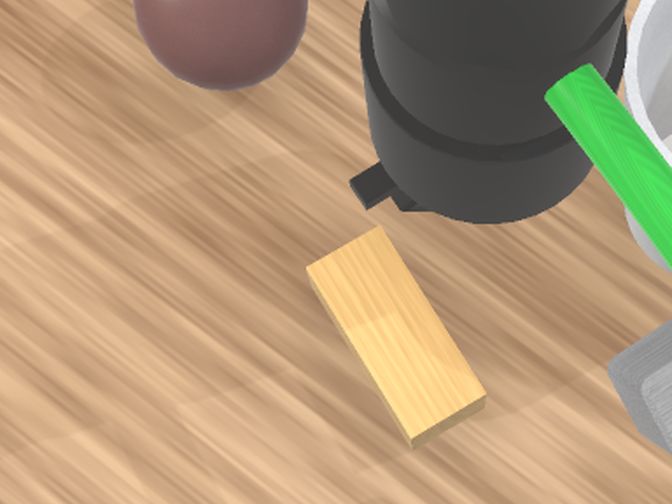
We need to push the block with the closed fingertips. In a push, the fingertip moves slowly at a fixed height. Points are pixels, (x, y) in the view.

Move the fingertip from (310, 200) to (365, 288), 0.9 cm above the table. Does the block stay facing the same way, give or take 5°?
Yes.
